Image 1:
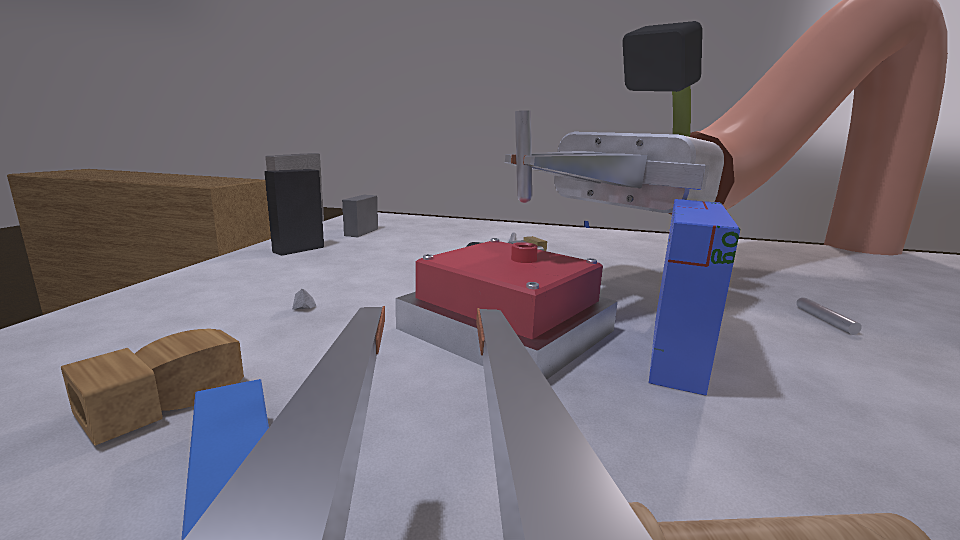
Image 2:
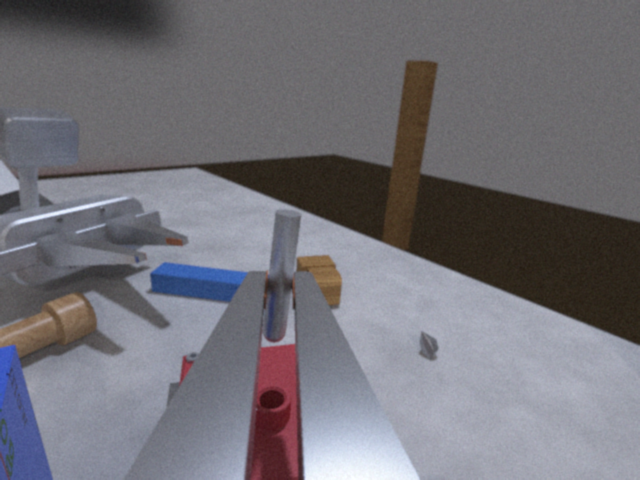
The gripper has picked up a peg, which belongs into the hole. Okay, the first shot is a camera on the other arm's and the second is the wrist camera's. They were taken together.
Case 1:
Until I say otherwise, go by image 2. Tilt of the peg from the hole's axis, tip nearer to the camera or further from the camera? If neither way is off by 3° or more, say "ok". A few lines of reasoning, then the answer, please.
Tip at (273, 340)
50 mm back along its center line: (287, 219)
If it were straight, that would be at (275, 220)
The difference has a component of 1.7 px further from the camera
At about 0.91 px/mm, that's 1.7 / 0.91 = 1.9 mm
Its rear end leans asin(1.9 / 50) = 2° that way, so its tip points nearer to the camera
Final answer: ok
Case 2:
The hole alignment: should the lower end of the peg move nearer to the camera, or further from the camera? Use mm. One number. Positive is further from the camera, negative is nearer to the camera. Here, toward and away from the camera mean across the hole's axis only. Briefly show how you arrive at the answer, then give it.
Image 2: tip at (273, 340), hole at (271, 397)
Image 1: tip at (524, 202), hole at (524, 245)
Let g be the gap along the axis, d the offset away from image 2's camera, and s the offset to the right in image 2
s ≈ 0.0 mm
In image 2 it looks 20.7 mm out along the axis: 0.72 g + 0.7 d = 20.7
In image 1 it looks 25.5 mm out along the axis: 0.97 g - 0.17 d + 0.15 s = 25.5
Solving: g = 26.7 mm, d = 2.1 mm
Final answer: -2.1
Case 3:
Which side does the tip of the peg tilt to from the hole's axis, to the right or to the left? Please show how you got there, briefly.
Tip at (273, 340)
50 mm back along its center line: (287, 219)
If it were straight, that would be at (275, 220)
The difference has a component of 12.0 px to the right
At about 2.88 px/mm, that's 12.0 / 2.88 = 4.2 mm
Its rear end leans asin(4.2 / 50) = 5° that way, so its tip points to the left
Final answer: Left
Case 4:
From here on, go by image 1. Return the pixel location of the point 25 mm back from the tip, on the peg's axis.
(523, 160)
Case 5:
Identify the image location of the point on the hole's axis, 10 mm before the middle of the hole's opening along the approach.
(525, 229)
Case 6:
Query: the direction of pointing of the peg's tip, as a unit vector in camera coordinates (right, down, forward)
[0.05, 0.97, 0.25]
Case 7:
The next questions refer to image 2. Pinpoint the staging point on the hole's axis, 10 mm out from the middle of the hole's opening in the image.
(272, 378)
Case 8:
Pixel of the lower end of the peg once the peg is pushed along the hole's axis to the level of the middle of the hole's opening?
(272, 393)
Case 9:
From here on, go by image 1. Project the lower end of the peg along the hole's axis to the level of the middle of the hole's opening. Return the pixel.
(522, 245)
